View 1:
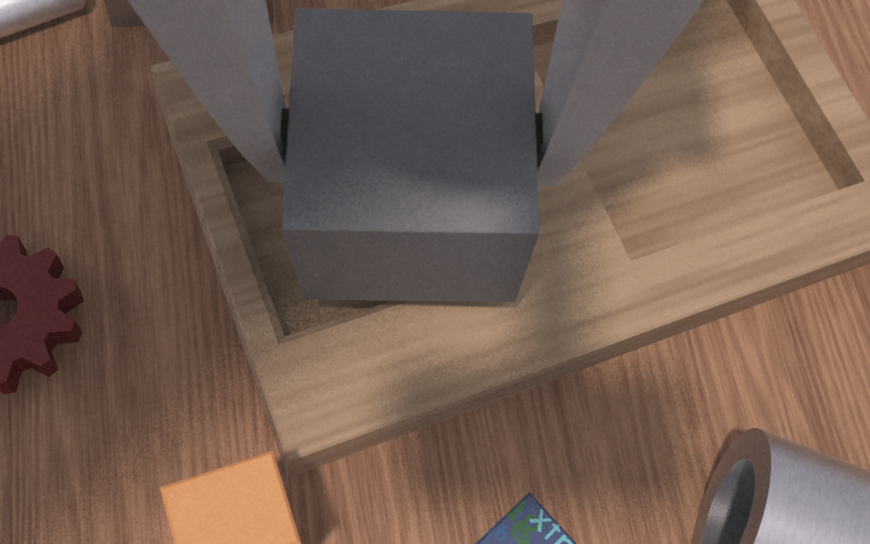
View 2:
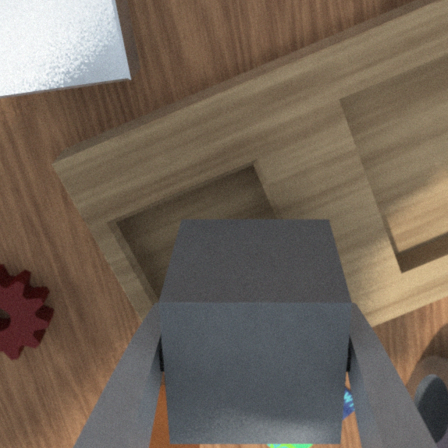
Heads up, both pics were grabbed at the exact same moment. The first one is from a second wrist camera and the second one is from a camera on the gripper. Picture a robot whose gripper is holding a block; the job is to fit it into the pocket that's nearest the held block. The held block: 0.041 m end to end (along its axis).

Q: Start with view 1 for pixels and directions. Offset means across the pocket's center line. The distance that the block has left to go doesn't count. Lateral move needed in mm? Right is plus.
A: -13.3 mm
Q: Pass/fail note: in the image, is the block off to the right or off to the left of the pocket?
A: Off to the right
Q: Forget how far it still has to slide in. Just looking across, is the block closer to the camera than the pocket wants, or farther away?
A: closer
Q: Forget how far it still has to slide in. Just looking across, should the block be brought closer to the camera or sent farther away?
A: farther away
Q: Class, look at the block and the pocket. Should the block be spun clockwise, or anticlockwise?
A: anticlockwise
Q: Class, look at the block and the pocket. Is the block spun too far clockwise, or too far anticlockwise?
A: clockwise
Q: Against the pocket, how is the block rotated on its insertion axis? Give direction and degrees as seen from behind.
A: Clockwise 22°
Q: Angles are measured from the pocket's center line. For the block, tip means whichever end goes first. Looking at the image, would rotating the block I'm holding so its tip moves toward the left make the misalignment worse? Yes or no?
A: No
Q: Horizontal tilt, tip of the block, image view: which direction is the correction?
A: Left
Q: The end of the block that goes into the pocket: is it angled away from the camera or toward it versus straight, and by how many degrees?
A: Away from the camera, 5°
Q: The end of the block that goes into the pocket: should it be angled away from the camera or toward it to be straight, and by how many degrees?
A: Toward the camera, 5°
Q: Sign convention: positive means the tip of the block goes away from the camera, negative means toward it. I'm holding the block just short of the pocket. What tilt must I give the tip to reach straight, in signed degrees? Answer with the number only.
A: -5
